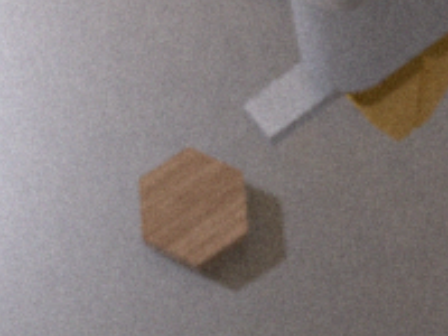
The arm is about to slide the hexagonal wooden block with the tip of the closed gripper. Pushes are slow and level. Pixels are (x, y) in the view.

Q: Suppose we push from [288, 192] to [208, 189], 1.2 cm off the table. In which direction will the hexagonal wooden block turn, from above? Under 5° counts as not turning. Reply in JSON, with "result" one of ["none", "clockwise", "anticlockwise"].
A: {"result": "anticlockwise"}
